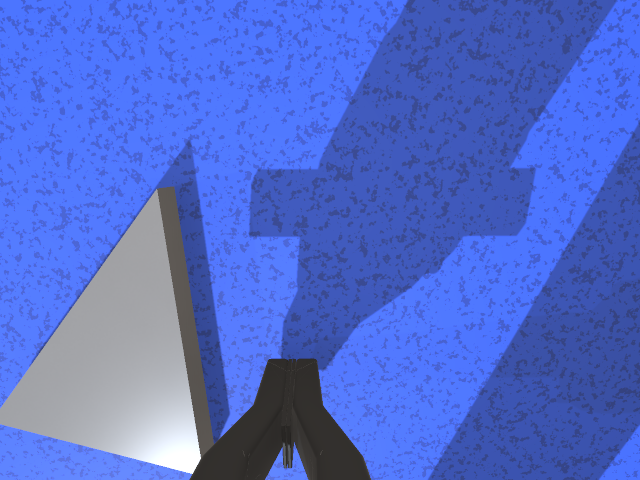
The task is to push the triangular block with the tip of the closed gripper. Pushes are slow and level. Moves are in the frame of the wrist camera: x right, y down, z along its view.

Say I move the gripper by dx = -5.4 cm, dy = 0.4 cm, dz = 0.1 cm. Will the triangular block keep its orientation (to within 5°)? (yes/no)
no

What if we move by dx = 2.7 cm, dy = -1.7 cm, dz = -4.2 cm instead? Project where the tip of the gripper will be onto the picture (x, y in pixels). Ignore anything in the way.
(386, 373)
